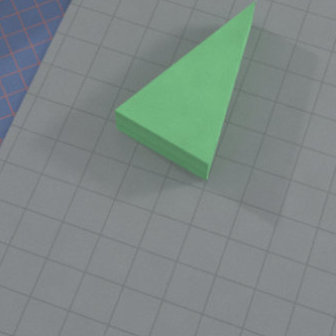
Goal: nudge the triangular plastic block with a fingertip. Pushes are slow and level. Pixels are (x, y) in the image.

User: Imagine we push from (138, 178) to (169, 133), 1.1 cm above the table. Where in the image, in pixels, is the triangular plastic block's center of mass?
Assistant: (193, 98)

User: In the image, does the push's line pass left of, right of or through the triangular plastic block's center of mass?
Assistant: Through it

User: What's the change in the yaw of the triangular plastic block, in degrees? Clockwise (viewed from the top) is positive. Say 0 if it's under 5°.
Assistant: 0
